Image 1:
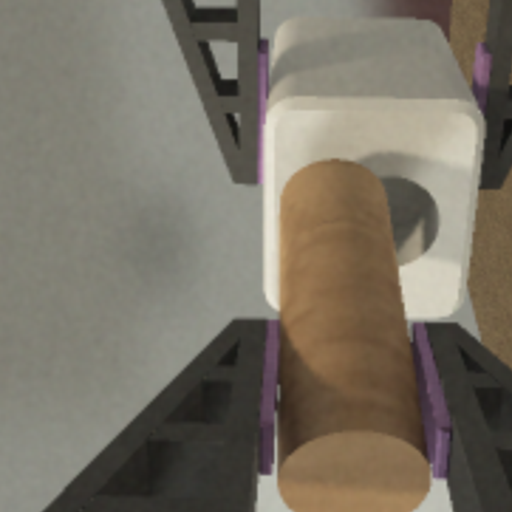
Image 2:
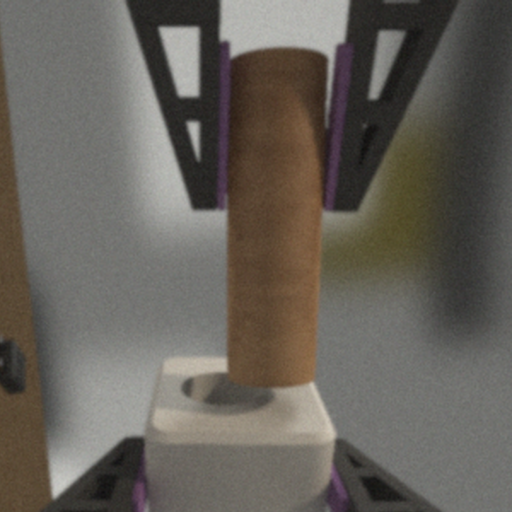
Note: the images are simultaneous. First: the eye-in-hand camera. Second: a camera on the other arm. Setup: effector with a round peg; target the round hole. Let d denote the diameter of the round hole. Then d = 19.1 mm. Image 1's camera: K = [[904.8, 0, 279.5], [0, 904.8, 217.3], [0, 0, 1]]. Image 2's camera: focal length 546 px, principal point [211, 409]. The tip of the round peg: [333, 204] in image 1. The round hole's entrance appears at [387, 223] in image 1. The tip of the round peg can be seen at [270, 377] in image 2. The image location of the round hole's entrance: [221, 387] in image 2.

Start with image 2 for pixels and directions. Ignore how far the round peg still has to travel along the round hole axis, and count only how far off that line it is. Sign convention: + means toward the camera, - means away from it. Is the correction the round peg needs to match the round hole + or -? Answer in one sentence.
The correction is -.

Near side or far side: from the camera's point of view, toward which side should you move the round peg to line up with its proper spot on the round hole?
Far side

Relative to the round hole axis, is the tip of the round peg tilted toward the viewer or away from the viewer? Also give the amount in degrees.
8° toward

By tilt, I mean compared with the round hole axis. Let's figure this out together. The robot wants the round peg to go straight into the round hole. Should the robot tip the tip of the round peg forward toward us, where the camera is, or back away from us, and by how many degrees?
Back away from us, 8 degrees.

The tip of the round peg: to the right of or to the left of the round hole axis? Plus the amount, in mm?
10.8 mm right

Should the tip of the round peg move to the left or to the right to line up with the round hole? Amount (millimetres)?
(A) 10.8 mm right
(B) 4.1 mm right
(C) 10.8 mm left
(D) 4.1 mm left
C

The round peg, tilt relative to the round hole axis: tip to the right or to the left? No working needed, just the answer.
right
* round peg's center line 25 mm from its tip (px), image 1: [340, 298]
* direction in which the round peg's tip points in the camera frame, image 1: [0.00, -0.58, 0.81]
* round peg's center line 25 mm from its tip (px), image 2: [273, 257]
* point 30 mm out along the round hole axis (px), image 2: [224, 254]
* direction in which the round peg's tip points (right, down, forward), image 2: [0.01, 0.95, 0.30]
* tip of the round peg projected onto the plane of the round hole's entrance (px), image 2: [269, 399]
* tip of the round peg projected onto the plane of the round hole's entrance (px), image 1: [332, 191]
